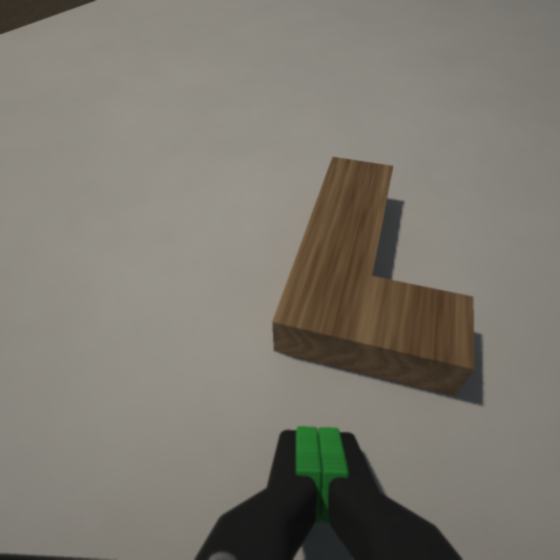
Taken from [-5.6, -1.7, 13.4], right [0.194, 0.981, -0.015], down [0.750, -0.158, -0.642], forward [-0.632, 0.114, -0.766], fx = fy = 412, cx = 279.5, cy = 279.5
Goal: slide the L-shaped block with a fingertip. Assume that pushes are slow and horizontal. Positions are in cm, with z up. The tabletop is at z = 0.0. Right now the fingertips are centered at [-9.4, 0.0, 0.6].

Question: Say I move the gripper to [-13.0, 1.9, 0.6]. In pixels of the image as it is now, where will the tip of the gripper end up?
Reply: [342, 336]

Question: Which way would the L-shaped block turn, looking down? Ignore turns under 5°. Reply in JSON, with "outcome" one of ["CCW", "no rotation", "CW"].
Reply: {"outcome": "no rotation"}
